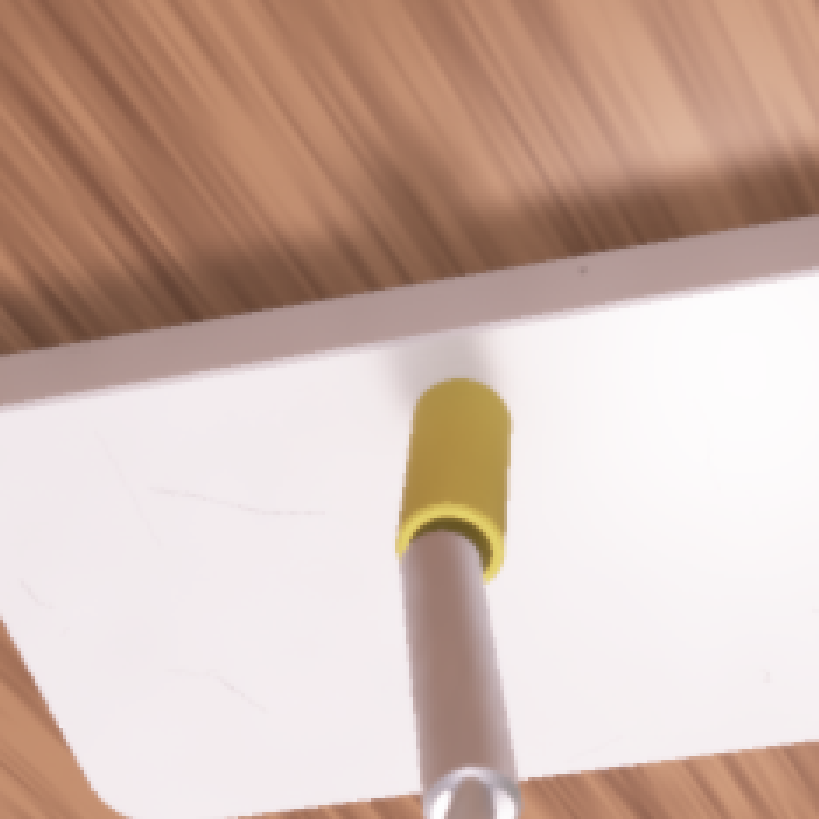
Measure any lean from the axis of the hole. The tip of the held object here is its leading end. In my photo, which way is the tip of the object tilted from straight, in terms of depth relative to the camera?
Away from the camera

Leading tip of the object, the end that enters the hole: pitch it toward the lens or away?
Toward the lens

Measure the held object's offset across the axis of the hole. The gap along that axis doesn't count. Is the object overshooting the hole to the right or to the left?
left

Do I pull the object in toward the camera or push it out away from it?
Push it out away from the camera, 9 mm.

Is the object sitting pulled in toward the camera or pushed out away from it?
Pulled in toward the camera, 9 mm.

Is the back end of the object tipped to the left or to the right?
right

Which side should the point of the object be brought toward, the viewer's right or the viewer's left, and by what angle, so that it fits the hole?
The viewer's right, 7°
